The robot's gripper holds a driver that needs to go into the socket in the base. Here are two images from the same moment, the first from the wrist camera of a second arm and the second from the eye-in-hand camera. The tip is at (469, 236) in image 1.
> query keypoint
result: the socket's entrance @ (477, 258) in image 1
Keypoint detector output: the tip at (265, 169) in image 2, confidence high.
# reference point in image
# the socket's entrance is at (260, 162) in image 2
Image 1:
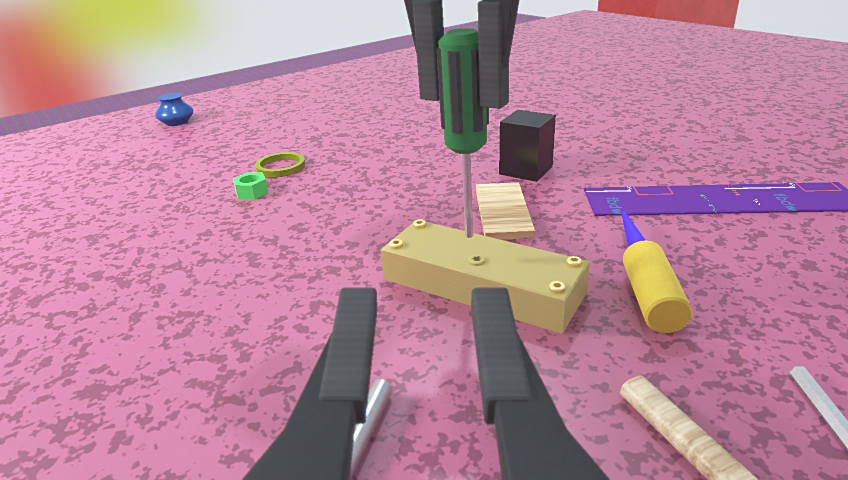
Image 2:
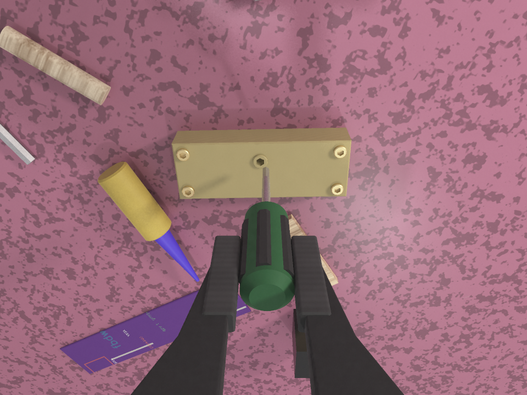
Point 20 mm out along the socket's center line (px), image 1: (476, 219)
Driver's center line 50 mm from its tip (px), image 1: (465, 128)
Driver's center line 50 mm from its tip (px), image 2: (266, 228)
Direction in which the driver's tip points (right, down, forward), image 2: [0.00, -0.50, 0.87]
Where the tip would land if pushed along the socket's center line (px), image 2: (265, 159)
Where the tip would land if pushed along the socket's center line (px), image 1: (469, 258)
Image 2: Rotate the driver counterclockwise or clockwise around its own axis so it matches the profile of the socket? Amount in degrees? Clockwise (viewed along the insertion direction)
Can't tell exactly from this view: somewhere between 29° clockwise and 8° counterclockwise. I'd look again from closer, or from another side.
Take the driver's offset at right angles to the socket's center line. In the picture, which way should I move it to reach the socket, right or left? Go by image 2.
left
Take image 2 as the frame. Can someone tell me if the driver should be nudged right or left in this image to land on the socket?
It should be nudged left.
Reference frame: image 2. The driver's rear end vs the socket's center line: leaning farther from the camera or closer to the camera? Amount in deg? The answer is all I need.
Closer, 1°
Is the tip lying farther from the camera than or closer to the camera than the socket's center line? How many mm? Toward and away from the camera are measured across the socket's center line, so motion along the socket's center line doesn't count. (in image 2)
Closer, 2 mm
